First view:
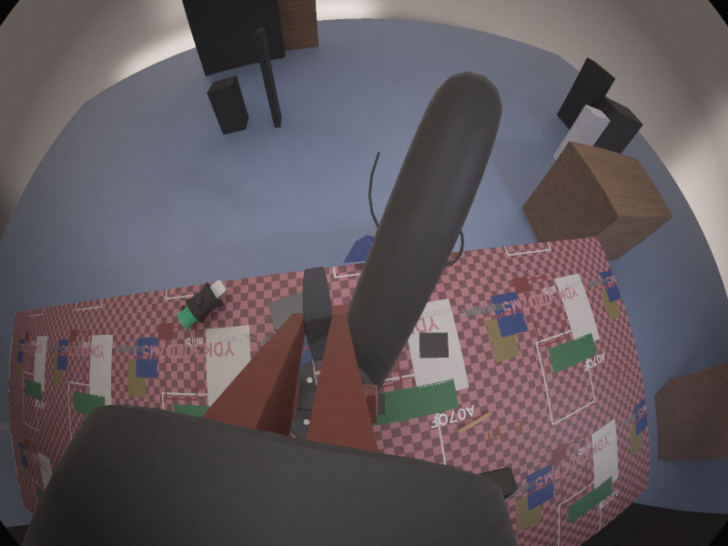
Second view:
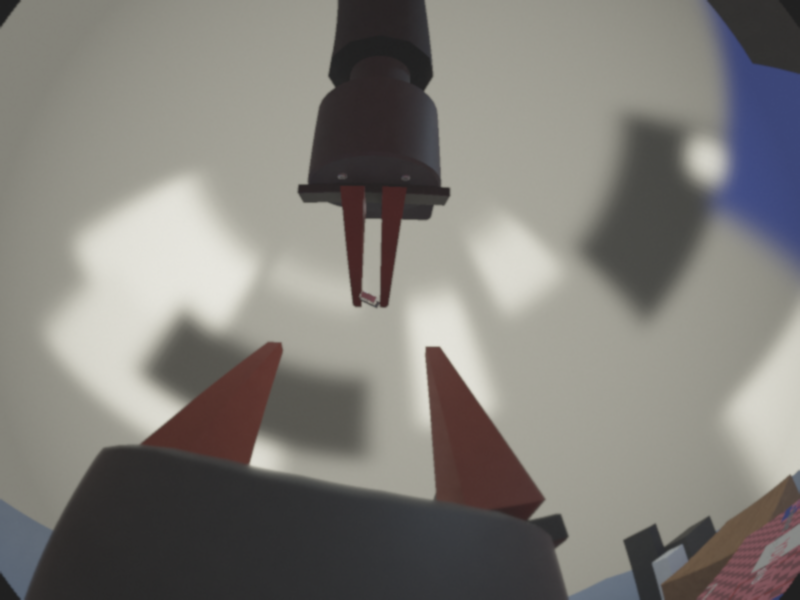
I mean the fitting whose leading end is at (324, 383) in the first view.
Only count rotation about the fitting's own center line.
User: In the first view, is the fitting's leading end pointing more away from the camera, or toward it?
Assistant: away
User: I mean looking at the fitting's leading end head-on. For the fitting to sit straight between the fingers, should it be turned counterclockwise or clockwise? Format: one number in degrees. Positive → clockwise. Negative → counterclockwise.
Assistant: -24.0
